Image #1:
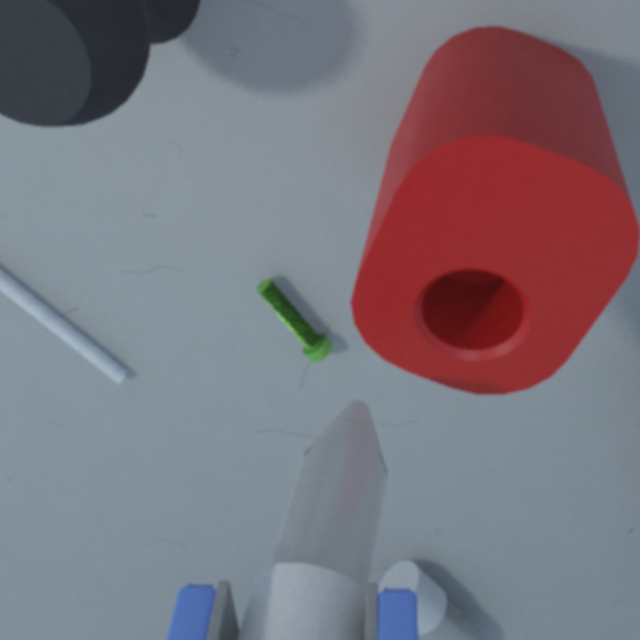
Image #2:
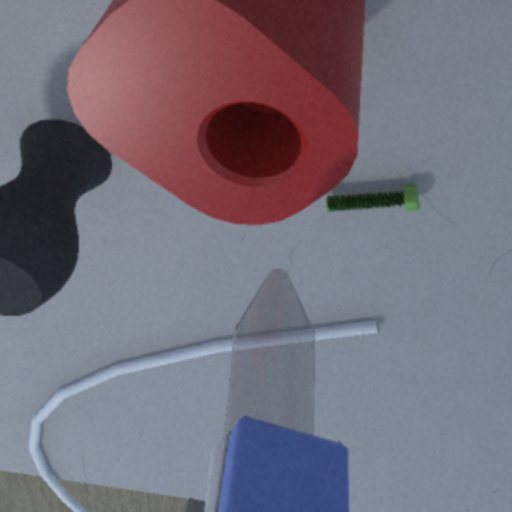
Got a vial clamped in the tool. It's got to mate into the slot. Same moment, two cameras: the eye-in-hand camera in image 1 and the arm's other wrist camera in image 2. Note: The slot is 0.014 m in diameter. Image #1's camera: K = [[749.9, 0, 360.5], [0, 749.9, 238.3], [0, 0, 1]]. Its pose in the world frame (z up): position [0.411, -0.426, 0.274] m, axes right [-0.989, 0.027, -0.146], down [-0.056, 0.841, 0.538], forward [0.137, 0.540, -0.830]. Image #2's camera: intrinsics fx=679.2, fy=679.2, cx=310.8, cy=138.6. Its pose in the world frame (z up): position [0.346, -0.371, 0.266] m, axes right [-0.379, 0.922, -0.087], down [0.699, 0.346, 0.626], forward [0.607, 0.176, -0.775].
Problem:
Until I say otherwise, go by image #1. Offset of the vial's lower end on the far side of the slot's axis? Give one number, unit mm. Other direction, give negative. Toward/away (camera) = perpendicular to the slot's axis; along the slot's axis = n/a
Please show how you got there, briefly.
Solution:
Image #1: tip at (359, 407), slot at (471, 316)
Image #2: tip at (278, 274), slot at (252, 146)
Let g be the gap along the axis, d the offset away from image #1's camera, and s the offset to the right in image #1
s ≈ -13.7 mm
In image #1 it looks 13.3 mm out along the axis: 0.62 g + 0.78 d + 0.08 s = 13.3
In image #2 it looks 8.3 mm across the axis (right is positive): 0.97 d + 0.23 s = 8.3
Solving: g = 8.4 mm, d = 11.8 mm
Final answer: +11.8
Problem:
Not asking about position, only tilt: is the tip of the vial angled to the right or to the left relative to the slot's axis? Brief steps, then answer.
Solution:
Tip at (359, 407)
30 mm back along its center line: (306, 626)
If it were straight, that would be at (316, 614)
The difference has a component of 10.0 px to the left
At about 9.41 px/mm, that's 10.0 / 9.41 = 1.1 mm
Its tail end leans asin(1.1 / 30) = 2° that way, so its tip points to the right
Final answer: right
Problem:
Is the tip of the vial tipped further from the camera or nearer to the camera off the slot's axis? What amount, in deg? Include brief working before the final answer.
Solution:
If it were straight, the vial would be seen about 46° from end-on
It's seen about 52° from end-on
Its tail end leans 52 - 46 = 6° further from the camera, so its tip points nearer to the camera
Final answer: nearer, 6°
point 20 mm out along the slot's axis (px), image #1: (468, 424)
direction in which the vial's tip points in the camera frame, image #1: [0.19, -0.61, 0.77]
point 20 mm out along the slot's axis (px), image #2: (226, 251)
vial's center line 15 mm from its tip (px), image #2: (272, 367)
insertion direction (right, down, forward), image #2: [0.09, -0.63, 0.78]
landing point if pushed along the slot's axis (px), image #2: (284, 233)
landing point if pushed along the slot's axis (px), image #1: (367, 365)
